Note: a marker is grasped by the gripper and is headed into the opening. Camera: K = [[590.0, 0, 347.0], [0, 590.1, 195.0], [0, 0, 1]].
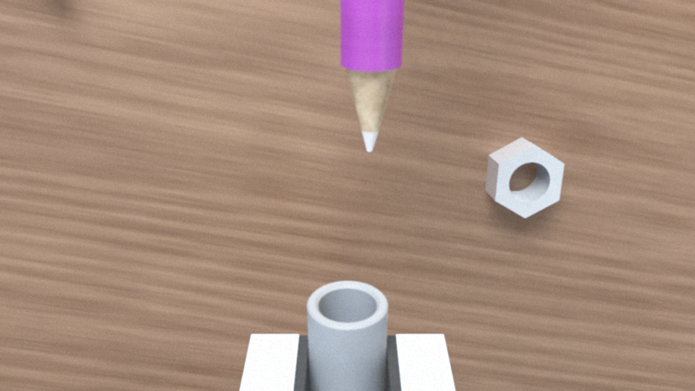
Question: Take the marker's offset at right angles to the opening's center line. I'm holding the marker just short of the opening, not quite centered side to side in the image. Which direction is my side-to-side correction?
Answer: Leftward.
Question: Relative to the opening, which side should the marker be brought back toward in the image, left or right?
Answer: Left
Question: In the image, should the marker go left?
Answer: Yes
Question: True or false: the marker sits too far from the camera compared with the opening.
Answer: True
